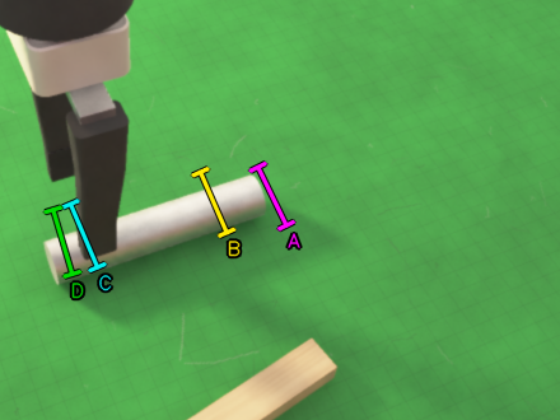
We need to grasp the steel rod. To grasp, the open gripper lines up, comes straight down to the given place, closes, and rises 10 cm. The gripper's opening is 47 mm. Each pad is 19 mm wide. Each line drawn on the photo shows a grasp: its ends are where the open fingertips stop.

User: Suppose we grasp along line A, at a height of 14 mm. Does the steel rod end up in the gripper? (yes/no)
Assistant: no
